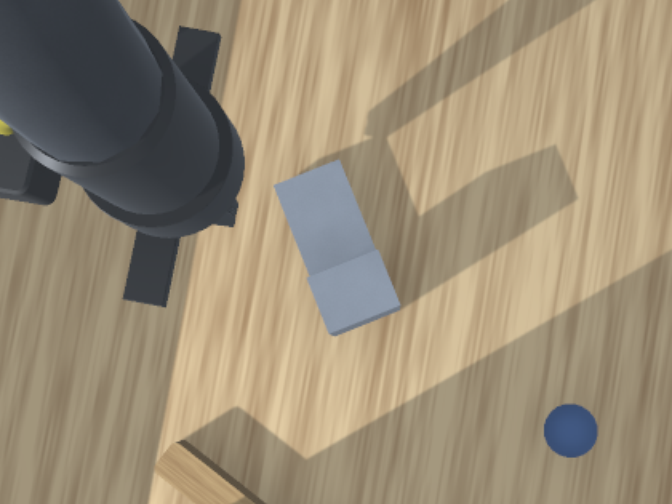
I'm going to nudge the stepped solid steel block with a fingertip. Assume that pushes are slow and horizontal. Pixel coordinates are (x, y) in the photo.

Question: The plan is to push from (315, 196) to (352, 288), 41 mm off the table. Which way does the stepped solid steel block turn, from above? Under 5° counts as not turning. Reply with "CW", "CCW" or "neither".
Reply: neither
